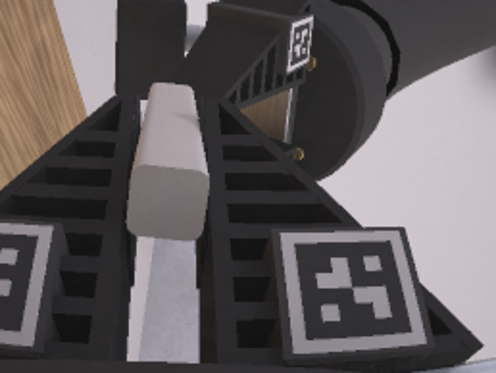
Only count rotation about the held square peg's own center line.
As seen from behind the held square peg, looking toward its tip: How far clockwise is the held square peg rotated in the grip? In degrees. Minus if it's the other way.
5
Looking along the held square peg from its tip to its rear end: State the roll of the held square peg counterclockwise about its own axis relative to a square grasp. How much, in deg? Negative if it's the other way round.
5
